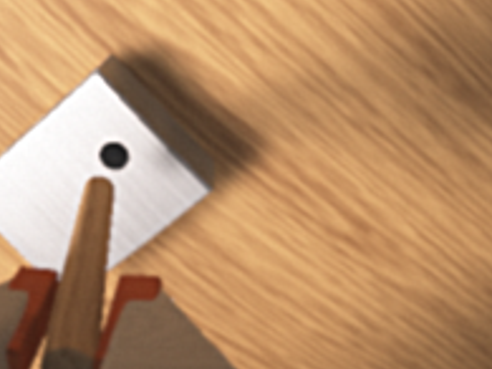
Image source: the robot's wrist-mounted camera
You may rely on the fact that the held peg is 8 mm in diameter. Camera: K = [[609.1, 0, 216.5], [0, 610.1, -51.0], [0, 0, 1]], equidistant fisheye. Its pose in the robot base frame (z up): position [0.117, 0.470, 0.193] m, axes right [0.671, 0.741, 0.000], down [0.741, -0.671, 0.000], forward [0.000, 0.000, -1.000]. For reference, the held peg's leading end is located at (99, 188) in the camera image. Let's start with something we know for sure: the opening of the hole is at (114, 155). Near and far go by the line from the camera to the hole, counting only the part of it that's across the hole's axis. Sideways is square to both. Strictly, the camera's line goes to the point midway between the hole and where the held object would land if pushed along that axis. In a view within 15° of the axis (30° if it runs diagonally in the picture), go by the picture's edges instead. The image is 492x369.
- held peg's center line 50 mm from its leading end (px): (83, 282)
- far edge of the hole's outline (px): (107, 168)
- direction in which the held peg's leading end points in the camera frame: [-0.12, 0.05, 0.99]
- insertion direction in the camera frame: [0.00, 0.00, 1.00]
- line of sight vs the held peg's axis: 20°
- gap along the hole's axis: 23.0 mm
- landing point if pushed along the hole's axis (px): (114, 158)
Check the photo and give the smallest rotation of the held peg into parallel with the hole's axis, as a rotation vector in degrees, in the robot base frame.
[7, -3, 0]
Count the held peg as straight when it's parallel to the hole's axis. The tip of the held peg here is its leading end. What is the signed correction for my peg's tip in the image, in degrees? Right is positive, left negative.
5°
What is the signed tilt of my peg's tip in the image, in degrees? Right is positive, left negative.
-5°
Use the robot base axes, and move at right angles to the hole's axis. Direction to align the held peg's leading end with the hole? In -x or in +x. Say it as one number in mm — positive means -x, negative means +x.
0.7
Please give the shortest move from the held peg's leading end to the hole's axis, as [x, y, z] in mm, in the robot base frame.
[-0.7, 0.7, 0.0]
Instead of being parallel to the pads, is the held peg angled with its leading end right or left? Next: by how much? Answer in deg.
left, 7°
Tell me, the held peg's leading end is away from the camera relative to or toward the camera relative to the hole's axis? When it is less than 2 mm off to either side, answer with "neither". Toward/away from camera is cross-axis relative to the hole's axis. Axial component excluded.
neither
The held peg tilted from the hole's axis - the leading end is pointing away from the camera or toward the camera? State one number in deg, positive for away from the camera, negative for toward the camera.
6
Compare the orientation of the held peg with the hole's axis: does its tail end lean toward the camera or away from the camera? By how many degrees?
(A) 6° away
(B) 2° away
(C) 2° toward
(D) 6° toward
D
